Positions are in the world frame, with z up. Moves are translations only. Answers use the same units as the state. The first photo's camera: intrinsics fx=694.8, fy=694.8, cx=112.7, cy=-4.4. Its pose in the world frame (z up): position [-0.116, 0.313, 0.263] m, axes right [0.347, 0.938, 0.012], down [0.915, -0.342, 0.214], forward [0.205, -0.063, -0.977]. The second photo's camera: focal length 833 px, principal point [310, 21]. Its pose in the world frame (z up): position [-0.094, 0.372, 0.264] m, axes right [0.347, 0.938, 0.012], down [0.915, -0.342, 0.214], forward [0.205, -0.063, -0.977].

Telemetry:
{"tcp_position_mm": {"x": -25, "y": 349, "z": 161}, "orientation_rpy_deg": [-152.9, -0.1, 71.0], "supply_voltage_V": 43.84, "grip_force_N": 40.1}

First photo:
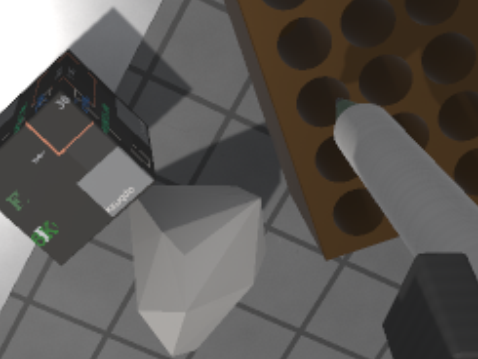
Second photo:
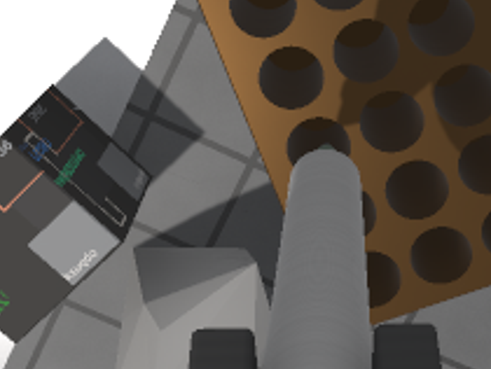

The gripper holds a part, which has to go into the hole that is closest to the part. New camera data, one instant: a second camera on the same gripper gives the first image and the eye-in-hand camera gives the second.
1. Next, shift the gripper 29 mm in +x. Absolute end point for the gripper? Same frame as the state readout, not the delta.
{"x": 4, "y": 349, "z": 161}

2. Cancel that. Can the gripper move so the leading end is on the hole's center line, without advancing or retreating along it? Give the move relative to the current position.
{"x": 3, "y": -3, "z": 0}
